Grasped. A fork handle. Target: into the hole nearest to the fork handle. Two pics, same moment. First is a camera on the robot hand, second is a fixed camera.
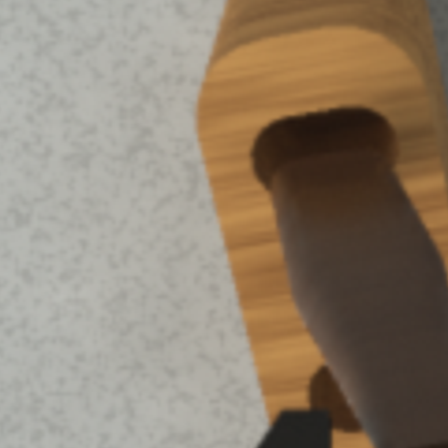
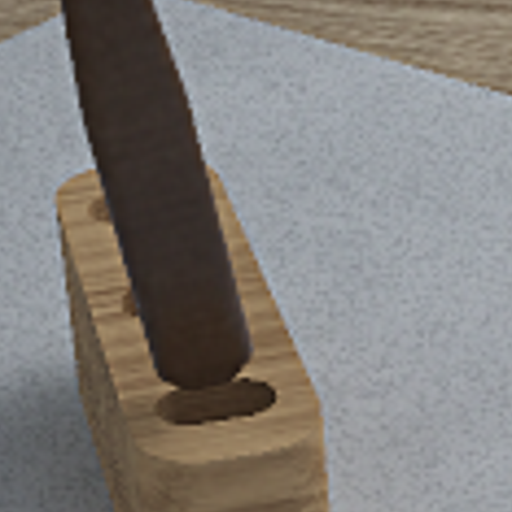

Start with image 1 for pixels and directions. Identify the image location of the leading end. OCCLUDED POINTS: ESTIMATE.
(330, 179)
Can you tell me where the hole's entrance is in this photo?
(324, 153)
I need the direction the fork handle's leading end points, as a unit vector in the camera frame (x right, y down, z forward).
[-0.11, -0.20, 0.97]
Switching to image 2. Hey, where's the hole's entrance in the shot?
(215, 401)
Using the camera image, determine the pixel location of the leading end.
(209, 376)
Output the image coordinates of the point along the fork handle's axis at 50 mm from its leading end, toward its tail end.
(146, 148)
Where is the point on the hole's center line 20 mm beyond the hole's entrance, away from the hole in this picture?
(205, 299)
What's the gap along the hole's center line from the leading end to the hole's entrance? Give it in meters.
0.0036 m
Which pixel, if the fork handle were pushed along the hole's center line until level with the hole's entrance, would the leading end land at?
(210, 394)
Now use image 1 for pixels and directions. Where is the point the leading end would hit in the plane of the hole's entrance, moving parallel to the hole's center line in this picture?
(331, 169)
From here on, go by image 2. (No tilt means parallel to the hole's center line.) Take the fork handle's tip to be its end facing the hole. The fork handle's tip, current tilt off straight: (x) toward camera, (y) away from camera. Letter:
y
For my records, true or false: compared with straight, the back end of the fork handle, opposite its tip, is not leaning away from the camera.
True
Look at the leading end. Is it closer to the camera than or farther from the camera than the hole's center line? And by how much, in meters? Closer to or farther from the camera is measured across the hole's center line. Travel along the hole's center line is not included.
Farther, 0.0023 m
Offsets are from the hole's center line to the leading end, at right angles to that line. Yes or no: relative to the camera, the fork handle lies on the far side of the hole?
Yes
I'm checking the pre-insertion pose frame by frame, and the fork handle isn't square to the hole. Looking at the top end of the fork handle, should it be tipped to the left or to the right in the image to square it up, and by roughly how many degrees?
To the right, about 7°
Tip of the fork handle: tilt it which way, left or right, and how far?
7° to the left
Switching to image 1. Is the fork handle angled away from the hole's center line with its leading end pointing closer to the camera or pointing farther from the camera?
Farther
